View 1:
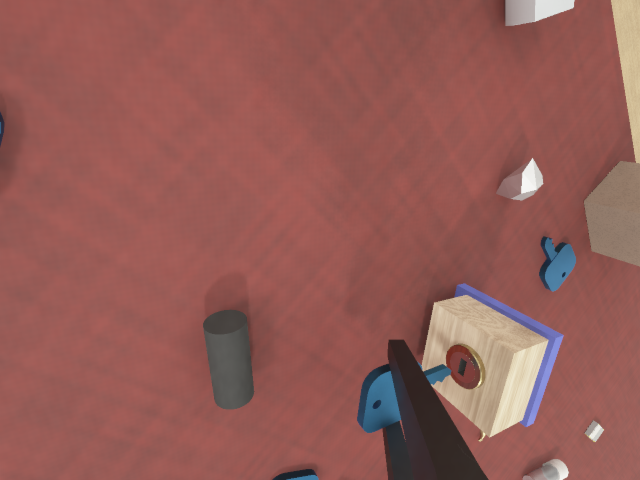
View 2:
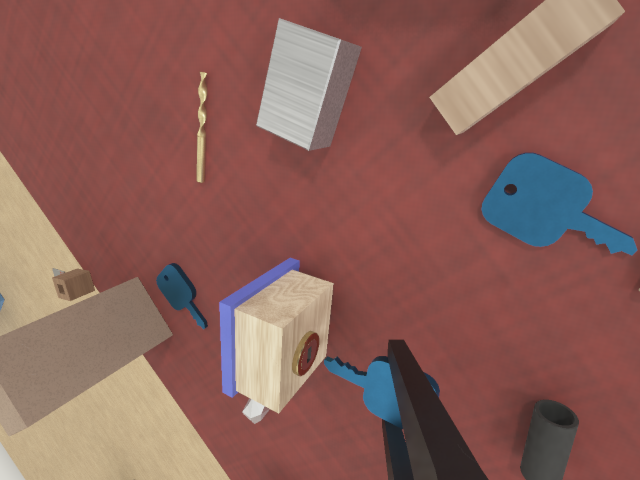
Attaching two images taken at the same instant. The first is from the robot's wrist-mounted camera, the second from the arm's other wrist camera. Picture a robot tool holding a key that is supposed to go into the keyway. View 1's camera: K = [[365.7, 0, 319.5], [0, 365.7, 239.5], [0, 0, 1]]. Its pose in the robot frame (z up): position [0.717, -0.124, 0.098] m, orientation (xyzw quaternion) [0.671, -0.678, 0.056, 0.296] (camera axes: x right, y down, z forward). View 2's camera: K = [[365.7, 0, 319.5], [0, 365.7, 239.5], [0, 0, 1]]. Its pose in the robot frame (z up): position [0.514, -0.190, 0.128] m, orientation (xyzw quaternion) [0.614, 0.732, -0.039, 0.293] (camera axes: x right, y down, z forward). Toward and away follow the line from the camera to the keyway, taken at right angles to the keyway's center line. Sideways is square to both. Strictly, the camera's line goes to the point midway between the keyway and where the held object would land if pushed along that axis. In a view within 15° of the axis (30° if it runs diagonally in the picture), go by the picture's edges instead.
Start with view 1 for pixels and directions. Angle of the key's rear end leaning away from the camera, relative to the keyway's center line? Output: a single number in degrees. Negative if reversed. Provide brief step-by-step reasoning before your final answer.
If it were straight, the key would be seen about 48° from end-on
It's seen about 46° from end-on
Its rear end leans 48 - 46 = 2° nearer to the camera, so its tip points further from the camera
=> -2
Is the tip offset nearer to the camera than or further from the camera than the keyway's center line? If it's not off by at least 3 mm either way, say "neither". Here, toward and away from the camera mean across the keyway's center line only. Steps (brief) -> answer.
View 1: tip at (448, 370), keyway at (462, 367)
View 2: tip at (325, 359), keyway at (309, 354)
Let g be the gap along the axis, d the offset away from view 1's camera, and s the offset downward in view 1
s ≈ -0.6 mm
In view 1 it looks 5.8 mm out along the axis: 0.72 g + 0.69 d = 5.8
In view 2 it looks -0.7 mm across the axis (down is positive): -1.0 d + 0.06 s = -0.7
Solving: g = 7.4 mm, d = 0.7 mm
=> neither
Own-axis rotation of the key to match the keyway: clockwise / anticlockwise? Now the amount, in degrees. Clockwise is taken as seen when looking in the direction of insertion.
0°
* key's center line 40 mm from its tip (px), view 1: (374, 400)
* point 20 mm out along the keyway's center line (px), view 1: (428, 380)
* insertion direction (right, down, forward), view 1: [0.88, -0.09, 0.47]
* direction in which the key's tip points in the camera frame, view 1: [0.86, -0.10, 0.51]
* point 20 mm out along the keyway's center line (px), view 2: (352, 373)
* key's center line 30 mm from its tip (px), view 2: (393, 392)
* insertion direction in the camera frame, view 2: [-0.88, -0.24, 0.42]
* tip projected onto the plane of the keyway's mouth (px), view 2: (310, 353)
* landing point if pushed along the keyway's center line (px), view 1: (460, 366)
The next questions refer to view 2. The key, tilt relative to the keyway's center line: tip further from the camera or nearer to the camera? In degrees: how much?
further, 1°
